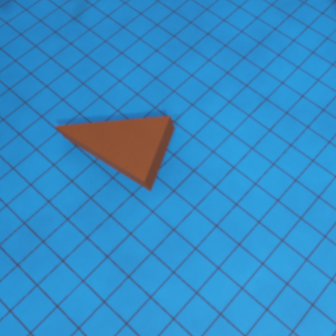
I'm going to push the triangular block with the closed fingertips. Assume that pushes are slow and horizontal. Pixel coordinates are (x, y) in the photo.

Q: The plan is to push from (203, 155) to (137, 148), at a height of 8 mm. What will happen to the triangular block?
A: It slides along with almost no turn.

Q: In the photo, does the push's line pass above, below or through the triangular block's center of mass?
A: Through it

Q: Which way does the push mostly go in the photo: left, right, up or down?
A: left
